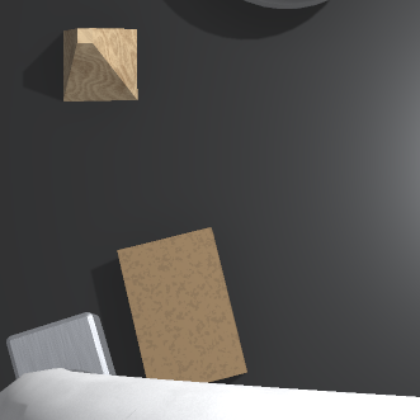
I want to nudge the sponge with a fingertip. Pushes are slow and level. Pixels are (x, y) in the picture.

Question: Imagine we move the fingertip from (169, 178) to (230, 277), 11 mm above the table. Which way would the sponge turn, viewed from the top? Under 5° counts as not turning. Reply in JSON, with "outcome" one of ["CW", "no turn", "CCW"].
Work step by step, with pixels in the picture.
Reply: In the picture, it goes mostly down.
The center of mass is at (183, 312).
The push's line passes right of the center of mass.
Pushing down, right of the center of mass, turns it clockwise.
Answer: {"outcome": "CW"}
